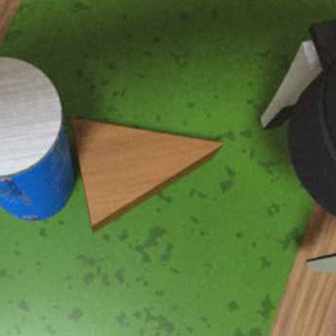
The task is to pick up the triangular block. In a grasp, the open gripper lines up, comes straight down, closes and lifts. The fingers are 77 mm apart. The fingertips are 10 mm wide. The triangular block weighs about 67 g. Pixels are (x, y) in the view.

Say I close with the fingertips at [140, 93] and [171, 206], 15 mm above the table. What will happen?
It's held firmly, and lifts cleanly.
